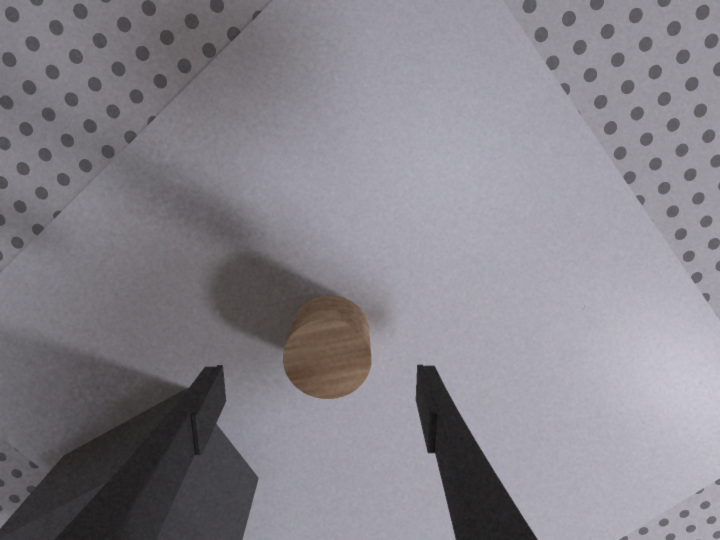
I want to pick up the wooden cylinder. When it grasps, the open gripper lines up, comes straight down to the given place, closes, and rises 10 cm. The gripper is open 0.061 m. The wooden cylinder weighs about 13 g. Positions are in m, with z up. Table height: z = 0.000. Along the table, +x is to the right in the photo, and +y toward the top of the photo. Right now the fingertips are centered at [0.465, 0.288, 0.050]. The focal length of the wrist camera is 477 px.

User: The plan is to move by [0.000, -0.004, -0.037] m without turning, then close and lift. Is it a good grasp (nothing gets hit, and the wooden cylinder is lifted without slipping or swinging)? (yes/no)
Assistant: yes

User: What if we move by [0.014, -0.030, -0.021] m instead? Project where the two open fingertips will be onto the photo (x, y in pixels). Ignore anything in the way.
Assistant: [283, 423] and [444, 422]

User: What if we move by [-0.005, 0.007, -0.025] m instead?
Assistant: [227, 329] and [394, 328]

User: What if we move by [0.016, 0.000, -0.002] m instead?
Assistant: [275, 379] and [463, 378]
